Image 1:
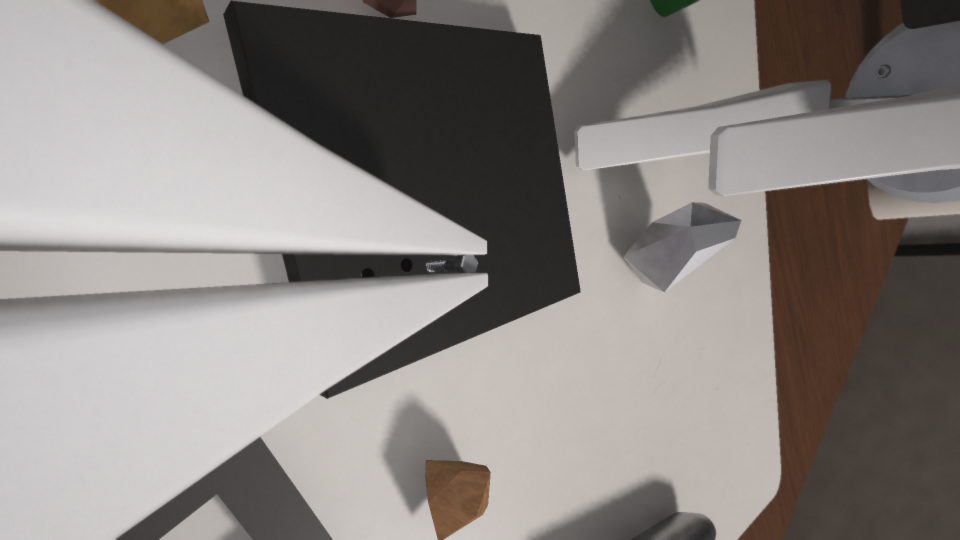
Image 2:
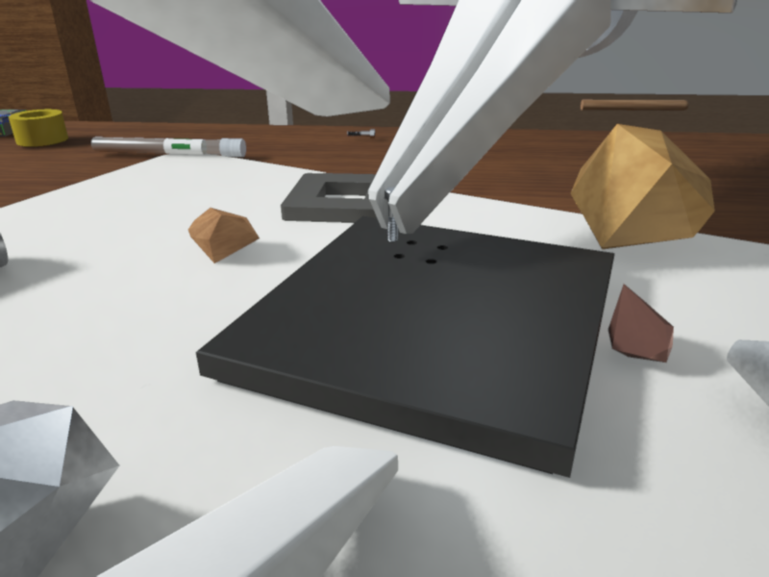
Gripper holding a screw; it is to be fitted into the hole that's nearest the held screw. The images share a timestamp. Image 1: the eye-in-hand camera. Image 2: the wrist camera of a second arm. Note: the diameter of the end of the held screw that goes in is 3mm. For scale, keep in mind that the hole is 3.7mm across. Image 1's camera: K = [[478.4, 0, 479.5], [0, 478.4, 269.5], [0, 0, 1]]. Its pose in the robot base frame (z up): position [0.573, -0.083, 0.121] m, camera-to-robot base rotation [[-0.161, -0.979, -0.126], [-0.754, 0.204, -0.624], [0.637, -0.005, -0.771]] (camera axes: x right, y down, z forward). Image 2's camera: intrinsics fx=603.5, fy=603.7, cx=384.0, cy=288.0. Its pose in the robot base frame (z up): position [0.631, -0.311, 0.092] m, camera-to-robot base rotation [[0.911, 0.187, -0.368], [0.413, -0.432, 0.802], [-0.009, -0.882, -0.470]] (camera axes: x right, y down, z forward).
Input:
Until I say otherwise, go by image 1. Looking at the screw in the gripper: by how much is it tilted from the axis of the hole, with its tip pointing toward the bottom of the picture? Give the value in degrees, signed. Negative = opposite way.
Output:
1
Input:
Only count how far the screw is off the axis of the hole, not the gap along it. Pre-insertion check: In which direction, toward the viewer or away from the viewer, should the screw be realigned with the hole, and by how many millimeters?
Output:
Toward the viewer, 3 mm
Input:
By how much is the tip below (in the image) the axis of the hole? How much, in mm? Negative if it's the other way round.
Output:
0
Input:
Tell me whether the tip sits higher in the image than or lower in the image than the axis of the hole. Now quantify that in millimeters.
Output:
0 mm
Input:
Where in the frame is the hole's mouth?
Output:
(406, 265)
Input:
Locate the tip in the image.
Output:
(430, 266)
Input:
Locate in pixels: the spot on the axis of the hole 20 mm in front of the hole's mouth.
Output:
(450, 263)
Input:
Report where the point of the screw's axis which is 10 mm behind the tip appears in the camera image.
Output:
(453, 265)
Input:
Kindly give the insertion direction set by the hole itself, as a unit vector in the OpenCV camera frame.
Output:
[-0.64, 0.00, 0.77]
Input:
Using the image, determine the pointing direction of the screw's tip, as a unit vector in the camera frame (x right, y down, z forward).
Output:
[-0.65, 0.03, 0.76]
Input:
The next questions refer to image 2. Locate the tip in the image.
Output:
(392, 239)
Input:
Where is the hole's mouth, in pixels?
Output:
(399, 256)
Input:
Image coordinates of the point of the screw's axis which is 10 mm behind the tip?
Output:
(392, 210)
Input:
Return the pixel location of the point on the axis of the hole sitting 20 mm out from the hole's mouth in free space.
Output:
(399, 197)
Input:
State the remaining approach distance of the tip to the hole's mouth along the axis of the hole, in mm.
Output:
7 mm
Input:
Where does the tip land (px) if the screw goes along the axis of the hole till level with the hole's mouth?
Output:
(392, 259)
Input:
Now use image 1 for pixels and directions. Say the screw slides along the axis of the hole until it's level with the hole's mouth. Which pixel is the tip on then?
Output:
(416, 266)
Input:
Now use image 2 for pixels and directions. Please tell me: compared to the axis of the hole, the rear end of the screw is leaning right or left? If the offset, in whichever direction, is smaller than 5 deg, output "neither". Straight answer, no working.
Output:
neither
